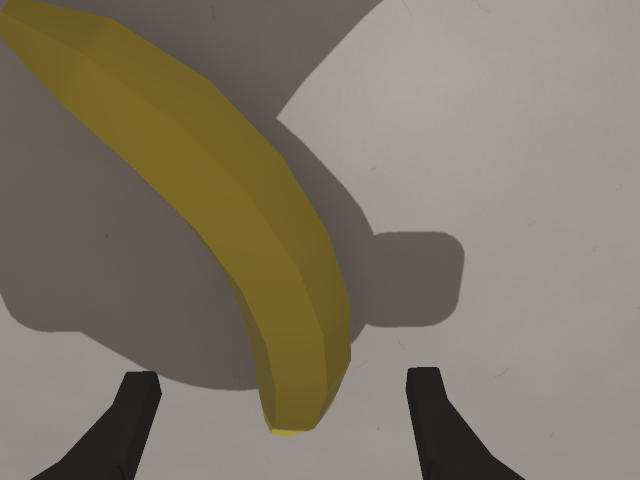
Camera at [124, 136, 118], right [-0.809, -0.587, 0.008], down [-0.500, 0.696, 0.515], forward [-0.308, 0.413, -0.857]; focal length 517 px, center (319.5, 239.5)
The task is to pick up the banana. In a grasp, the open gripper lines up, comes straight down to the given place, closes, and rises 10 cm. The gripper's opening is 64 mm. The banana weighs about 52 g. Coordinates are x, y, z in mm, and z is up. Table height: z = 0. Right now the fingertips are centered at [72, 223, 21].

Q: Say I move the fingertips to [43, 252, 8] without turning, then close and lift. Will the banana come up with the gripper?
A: No

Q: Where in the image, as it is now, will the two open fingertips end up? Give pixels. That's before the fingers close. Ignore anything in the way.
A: [209, 441] and [407, 438]

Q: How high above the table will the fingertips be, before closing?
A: 8 mm
